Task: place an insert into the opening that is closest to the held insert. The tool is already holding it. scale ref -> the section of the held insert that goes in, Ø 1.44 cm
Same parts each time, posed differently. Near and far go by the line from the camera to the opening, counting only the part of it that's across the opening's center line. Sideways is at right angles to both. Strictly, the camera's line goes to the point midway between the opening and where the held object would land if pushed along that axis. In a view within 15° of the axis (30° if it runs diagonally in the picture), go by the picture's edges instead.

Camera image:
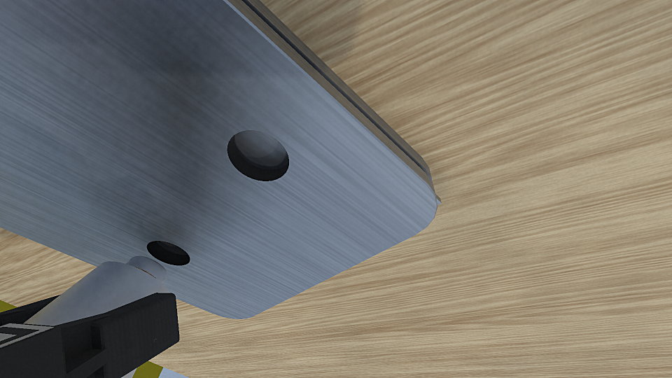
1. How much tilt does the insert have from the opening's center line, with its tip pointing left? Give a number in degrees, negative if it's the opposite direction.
-6

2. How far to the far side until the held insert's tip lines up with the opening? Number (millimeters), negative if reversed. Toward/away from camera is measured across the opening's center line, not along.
-4.2

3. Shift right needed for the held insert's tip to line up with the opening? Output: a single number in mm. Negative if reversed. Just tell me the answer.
3.1

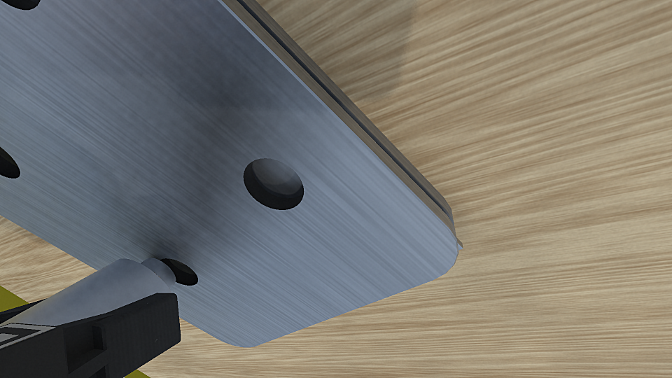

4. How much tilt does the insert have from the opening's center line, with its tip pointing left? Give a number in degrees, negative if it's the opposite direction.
-9

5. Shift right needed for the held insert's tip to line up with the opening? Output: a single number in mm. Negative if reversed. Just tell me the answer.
5.3

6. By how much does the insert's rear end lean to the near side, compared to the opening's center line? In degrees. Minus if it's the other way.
1
